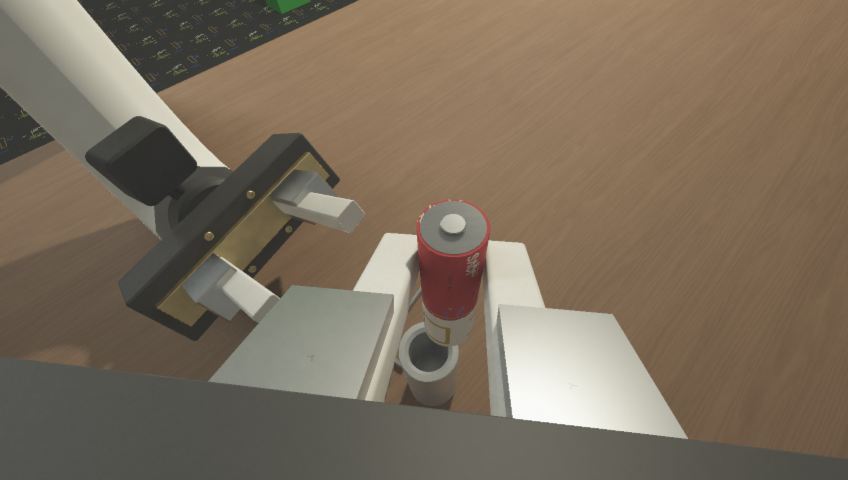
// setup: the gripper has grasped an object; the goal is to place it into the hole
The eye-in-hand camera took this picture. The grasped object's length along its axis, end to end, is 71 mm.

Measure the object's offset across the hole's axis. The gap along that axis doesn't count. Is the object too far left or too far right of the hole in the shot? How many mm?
Right, 10.5 mm
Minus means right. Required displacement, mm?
10.5 mm
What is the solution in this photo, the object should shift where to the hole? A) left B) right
A
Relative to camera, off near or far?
Near
